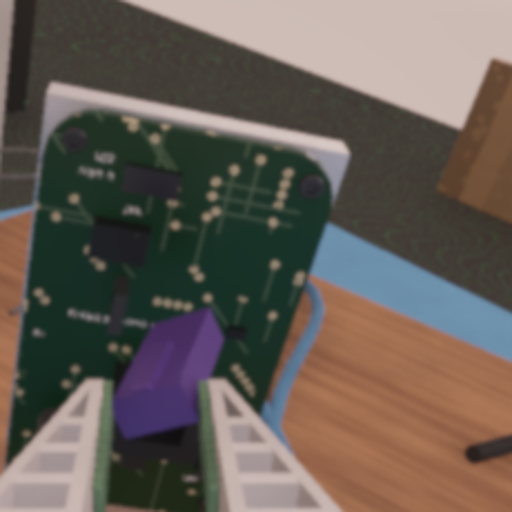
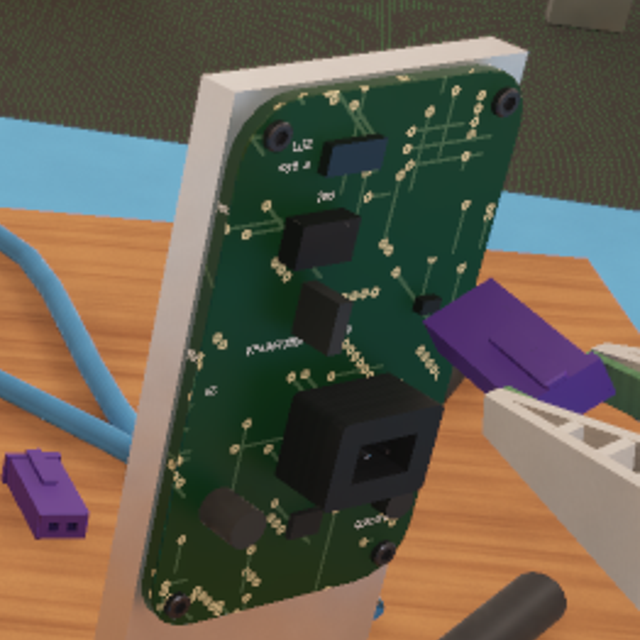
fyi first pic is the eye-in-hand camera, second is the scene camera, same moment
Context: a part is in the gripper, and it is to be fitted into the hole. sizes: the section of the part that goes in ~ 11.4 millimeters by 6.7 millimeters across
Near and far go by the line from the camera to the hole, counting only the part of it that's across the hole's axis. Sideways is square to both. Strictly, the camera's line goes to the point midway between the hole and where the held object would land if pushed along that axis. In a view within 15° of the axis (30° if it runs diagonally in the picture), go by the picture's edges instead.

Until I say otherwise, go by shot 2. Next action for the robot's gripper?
Swing the part's back end 8 degrees up in the image and 12 degrees away from the camera, pivoting on its leading end. Turn it 37 degrees clockwise, as seen from its back end. Move the part 24.6 mm down in the image and 14.9 mm away from the camera. Then push it straight in.

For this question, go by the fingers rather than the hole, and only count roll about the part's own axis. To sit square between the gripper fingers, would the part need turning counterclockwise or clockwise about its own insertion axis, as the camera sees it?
Clockwise

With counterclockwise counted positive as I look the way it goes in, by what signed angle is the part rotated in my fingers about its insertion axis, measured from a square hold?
25°

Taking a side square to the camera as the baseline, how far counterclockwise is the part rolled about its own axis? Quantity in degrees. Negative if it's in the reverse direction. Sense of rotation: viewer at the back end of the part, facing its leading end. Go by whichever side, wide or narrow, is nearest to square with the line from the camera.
-17

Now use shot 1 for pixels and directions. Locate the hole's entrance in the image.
x=156, y=429

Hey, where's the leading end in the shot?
x=188, y=330

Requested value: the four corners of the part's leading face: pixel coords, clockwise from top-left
x=153, y=323, x=209, y=306, x=224, y=338, x=168, y=354

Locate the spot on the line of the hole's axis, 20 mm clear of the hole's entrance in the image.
x=156, y=495

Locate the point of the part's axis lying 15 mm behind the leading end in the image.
x=169, y=373

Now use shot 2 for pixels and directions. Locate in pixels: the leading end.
x=463, y=313

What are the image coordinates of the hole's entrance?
x=384, y=459

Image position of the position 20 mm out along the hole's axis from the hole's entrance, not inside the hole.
x=479, y=521

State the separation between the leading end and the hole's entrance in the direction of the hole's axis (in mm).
7.0

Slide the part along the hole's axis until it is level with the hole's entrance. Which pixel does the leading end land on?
x=428, y=294

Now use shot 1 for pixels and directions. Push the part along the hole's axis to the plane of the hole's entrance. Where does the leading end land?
x=187, y=311
